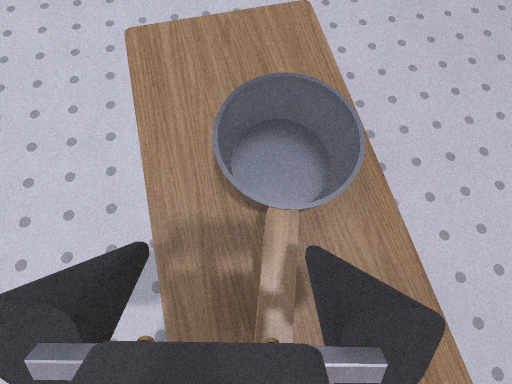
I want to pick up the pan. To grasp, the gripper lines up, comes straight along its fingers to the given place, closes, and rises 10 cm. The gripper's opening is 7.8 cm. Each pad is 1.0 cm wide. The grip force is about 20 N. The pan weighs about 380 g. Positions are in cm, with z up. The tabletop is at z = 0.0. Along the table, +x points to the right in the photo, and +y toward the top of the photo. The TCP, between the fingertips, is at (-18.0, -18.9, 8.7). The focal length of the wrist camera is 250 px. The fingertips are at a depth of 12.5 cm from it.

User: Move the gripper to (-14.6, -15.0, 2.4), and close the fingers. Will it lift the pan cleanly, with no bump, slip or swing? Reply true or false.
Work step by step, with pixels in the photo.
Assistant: Open fingertips: (229, 204) and (327, 206)
Their height above the table: 2.4 cm
Way in: clear.
The fingers overlap it by 3.7 cm from their tips.
Width at the pads: 3.5 cm
Once gripped, the pads press on it head-on.
Weight: about 380 g
Center of mass: (282, 163)
The pads can hold that.
Answer: true

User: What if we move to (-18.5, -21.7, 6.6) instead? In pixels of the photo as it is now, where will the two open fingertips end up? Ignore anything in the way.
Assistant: (146, 304) and (290, 306)

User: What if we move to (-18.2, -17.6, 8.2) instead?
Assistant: (151, 224) and (297, 227)
